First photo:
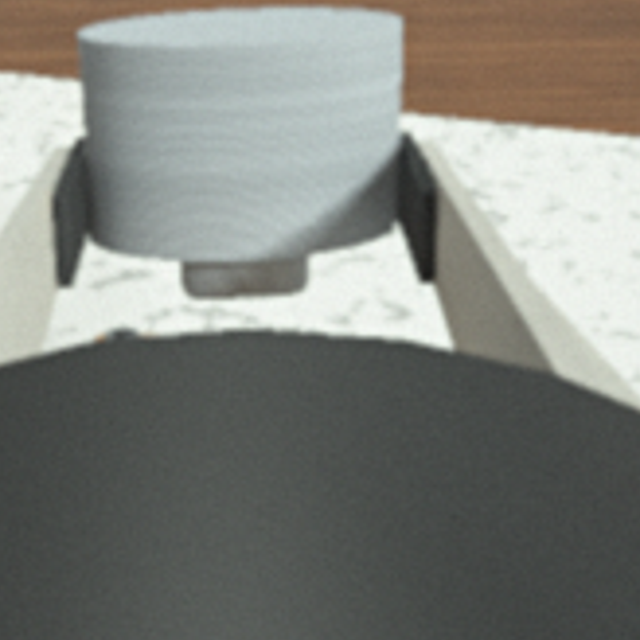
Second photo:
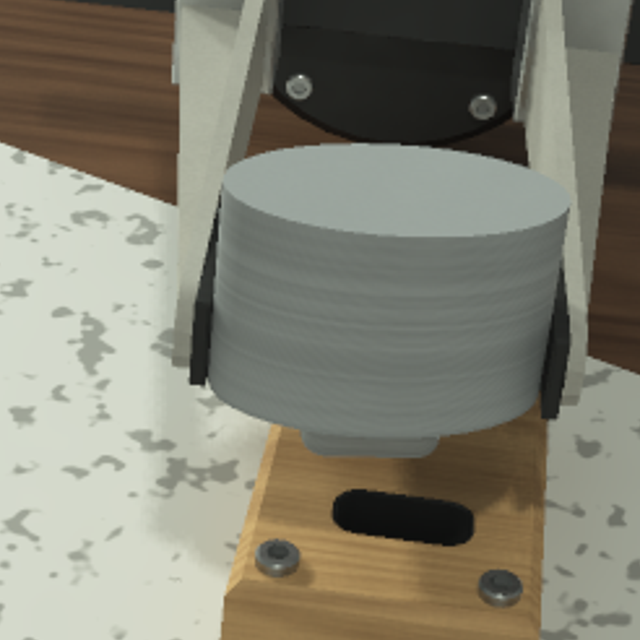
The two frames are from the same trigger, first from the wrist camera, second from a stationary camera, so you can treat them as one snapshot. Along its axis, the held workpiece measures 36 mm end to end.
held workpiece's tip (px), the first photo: (244, 287)
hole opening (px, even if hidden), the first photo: (203, 383)
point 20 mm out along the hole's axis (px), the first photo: (199, 247)
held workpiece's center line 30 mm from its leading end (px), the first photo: (241, 70)
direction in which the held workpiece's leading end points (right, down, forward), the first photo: [0.03, 0.94, 0.34]
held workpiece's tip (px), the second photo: (368, 438)
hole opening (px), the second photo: (403, 517)
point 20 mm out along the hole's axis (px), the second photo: (421, 389)
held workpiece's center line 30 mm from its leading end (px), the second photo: (394, 231)
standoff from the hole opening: 13.3 mm
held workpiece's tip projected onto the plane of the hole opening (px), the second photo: (358, 523)
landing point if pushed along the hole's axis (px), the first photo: (245, 376)
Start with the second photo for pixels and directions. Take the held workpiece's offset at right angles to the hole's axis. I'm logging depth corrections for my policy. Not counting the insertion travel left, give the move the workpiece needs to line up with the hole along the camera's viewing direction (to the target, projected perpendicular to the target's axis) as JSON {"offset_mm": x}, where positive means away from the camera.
{"offset_mm": 2.4}
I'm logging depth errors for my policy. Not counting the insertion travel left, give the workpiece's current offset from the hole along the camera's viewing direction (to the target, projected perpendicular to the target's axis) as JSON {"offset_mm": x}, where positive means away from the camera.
{"offset_mm": -2.4}
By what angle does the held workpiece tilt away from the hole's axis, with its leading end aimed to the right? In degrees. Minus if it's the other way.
0
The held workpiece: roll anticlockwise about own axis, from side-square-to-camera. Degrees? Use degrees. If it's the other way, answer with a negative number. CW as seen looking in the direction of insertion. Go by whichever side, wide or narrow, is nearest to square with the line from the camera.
9
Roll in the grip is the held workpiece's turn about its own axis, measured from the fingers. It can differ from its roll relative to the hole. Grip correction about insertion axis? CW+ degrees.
+8°
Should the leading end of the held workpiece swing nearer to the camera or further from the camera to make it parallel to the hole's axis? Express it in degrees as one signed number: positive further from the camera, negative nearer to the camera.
0
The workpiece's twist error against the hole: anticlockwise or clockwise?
The twist error is anticlockwise.
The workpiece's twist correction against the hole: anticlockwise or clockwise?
The twist correction is clockwise.
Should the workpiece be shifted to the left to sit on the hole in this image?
No
